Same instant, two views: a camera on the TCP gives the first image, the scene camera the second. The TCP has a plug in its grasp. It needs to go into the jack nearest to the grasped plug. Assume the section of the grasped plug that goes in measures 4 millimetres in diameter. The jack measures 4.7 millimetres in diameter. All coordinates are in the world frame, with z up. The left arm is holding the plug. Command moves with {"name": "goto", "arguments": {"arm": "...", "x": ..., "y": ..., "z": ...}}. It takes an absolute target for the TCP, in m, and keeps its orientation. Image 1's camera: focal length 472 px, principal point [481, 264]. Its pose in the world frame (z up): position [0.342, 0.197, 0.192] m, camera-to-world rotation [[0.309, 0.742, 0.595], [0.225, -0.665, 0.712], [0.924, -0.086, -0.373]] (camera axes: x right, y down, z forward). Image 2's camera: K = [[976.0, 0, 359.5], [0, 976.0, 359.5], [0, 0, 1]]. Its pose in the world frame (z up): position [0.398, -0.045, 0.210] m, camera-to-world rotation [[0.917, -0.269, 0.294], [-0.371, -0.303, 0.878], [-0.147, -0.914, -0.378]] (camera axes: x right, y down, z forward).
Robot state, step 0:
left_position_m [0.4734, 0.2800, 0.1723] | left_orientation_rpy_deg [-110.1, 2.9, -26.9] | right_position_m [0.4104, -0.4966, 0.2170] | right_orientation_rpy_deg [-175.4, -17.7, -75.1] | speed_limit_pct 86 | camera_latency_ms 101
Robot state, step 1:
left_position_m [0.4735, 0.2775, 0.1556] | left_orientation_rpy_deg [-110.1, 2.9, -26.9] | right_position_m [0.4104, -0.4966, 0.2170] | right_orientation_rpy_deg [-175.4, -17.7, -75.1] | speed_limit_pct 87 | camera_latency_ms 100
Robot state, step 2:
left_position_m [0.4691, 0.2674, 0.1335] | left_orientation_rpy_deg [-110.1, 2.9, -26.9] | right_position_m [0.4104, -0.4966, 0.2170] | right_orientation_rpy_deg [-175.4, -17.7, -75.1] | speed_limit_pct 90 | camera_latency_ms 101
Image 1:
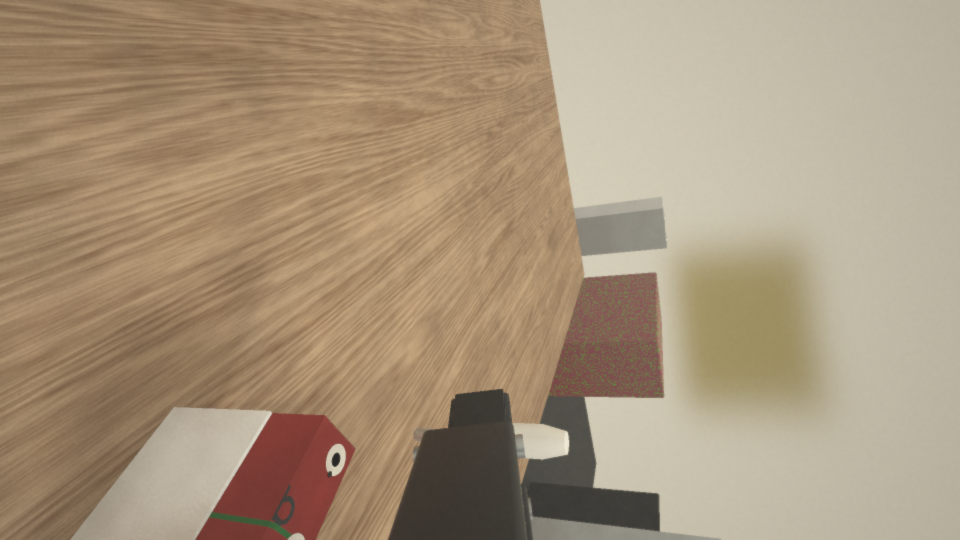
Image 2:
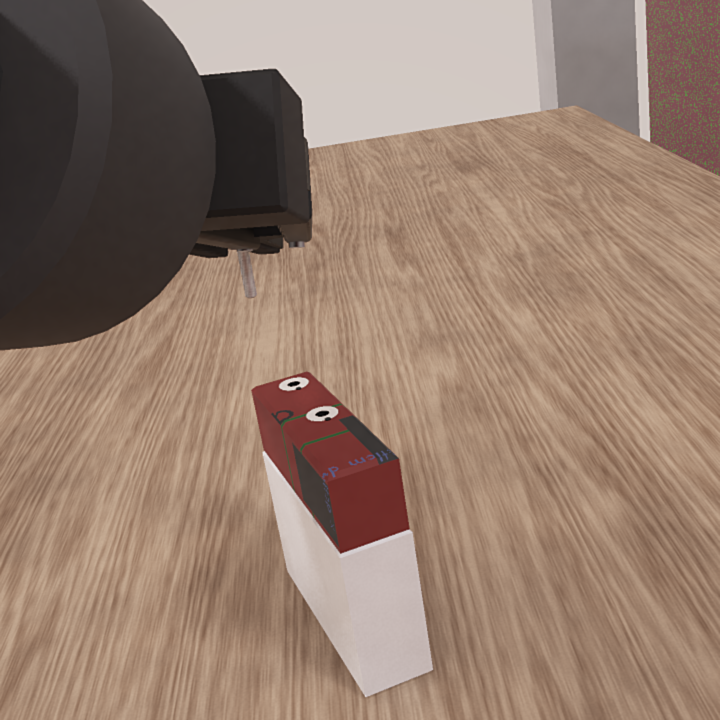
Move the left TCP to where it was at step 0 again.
{"name": "goto", "arguments": {"arm": "left", "x": 0.4734, "y": 0.2800, "z": 0.1723}}

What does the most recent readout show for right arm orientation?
[-175.4, -17.7, -75.1]

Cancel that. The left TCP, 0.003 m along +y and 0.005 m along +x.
{"name": "goto", "arguments": {"arm": "left", "x": 0.4741, "y": 0.2704, "z": 0.1335}}

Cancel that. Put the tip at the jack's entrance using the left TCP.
{"name": "goto", "arguments": {"arm": "left", "x": 0.4761, "y": 0.2603, "z": 0.1015}}
